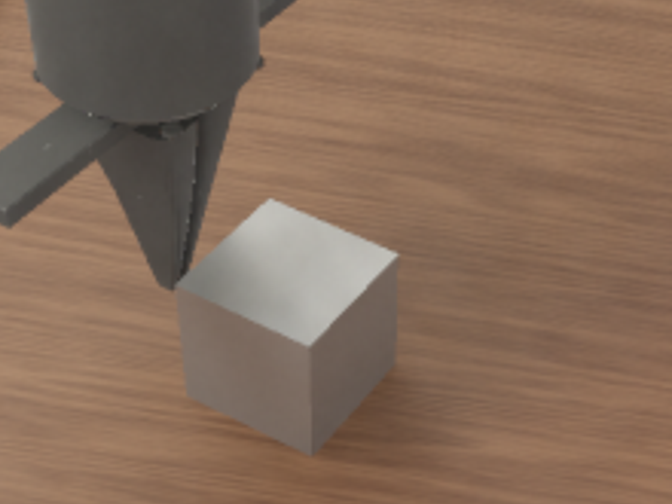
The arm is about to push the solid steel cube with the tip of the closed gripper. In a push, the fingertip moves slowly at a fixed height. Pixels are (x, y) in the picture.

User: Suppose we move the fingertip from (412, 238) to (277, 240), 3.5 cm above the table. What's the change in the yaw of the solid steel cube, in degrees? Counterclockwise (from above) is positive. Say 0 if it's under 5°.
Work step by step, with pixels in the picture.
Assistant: In the picture, it goes mostly left.
The center of mass is at (290, 325). Projected to the push's height, it's at (289, 287).
The push's line passes above the center of mass.
Pushing left, above the center of mass, turns it counterclockwise.
Answer: 22
